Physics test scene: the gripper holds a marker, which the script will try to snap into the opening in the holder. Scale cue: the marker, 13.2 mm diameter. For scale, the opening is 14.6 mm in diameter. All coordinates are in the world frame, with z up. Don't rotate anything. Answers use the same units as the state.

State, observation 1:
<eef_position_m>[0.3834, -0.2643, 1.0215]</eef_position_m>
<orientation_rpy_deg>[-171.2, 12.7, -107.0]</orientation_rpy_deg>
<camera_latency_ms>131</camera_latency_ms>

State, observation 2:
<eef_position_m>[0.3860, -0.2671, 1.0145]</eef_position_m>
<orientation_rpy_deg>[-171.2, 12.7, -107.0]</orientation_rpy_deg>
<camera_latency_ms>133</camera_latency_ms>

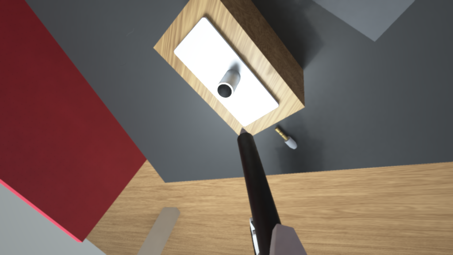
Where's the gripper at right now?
[0.3860, -0.2671, 1.0145]
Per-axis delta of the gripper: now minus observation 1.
[0.0026, -0.0028, -0.0070]
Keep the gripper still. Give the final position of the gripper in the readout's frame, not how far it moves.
[0.3860, -0.2671, 1.0145]
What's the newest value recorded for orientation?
[-171.2, 12.7, -107.0]
